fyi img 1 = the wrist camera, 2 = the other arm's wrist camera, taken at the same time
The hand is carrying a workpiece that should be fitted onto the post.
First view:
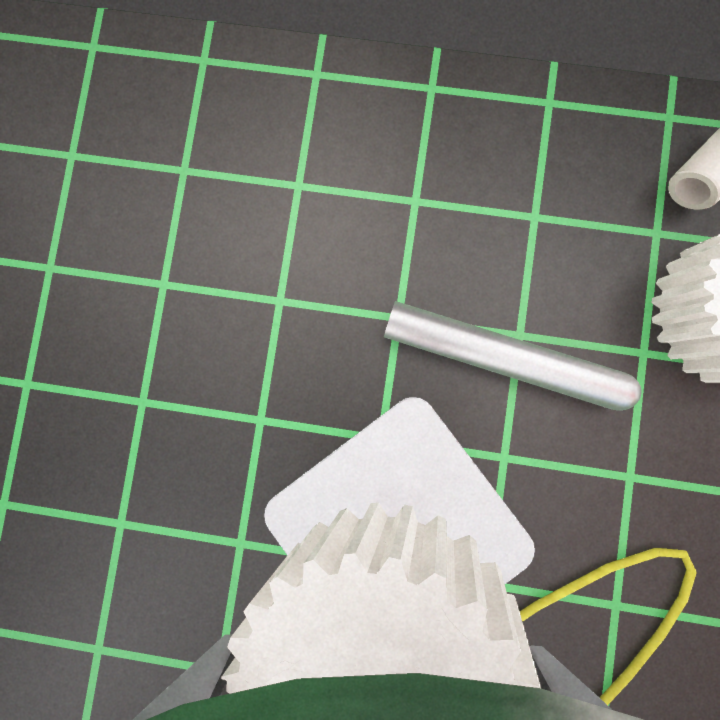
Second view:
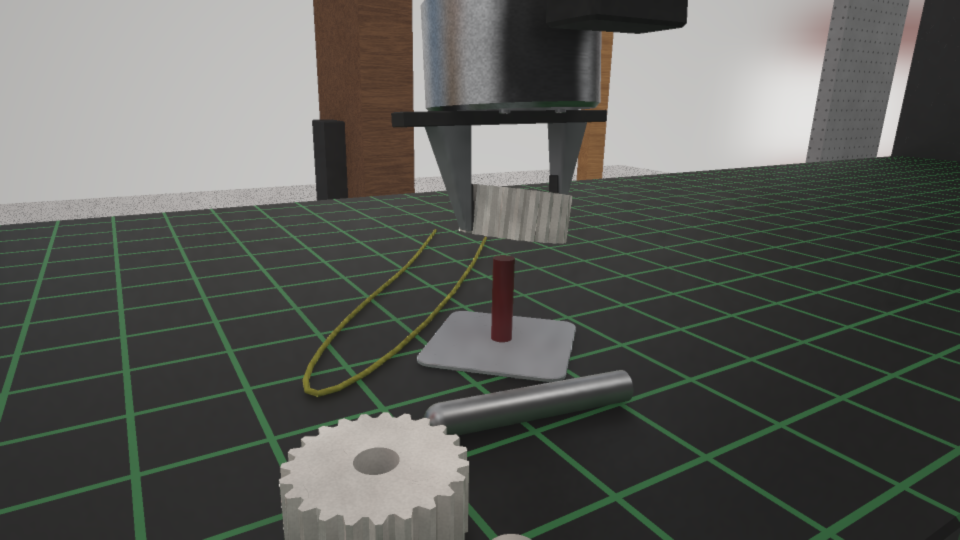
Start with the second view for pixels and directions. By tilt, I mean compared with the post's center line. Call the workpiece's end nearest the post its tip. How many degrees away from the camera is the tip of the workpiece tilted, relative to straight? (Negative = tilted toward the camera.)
-10°
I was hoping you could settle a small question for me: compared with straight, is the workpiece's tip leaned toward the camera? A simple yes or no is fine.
Yes
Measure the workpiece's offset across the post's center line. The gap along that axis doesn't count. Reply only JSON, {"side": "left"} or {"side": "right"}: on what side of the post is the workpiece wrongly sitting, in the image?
{"side": "right"}
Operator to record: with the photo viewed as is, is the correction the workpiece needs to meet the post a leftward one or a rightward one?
Leftward
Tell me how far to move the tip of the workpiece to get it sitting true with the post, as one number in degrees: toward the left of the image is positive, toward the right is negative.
-5°
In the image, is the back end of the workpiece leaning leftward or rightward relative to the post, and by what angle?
Rightward, 5°
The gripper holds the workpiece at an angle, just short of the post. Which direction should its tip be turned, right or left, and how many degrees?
Right, 5 degrees
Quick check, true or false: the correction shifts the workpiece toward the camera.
True
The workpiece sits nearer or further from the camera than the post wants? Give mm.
Further, 1 mm.
